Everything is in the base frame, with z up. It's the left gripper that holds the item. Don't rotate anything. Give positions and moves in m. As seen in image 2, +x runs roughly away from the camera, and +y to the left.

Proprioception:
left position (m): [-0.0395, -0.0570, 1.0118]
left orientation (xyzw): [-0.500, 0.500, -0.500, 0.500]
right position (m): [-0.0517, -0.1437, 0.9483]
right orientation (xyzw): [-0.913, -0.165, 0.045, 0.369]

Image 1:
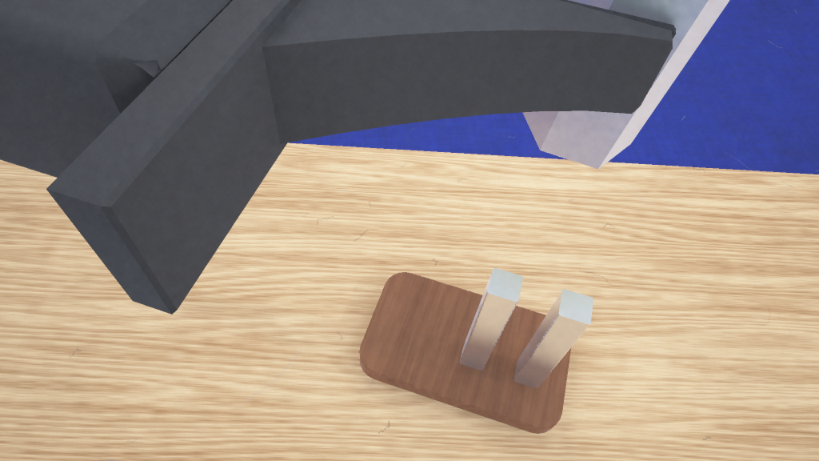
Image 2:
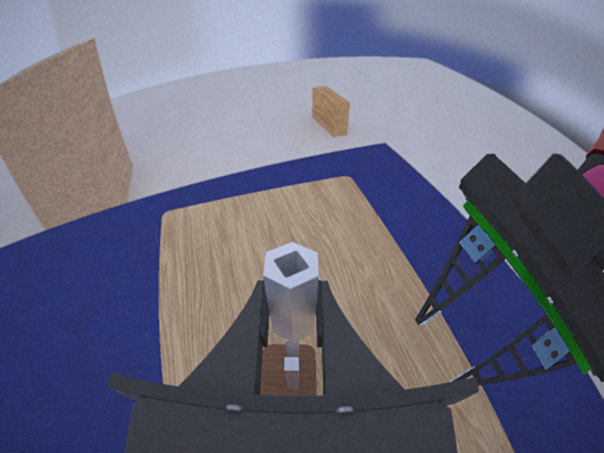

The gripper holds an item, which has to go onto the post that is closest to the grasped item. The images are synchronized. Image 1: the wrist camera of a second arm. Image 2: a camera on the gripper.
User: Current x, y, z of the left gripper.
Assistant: [-0.0395, -0.0570, 1.0118]

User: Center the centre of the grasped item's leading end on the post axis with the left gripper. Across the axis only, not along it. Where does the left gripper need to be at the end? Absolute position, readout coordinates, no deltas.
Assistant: [-0.0388, -0.0539, 1.0118]
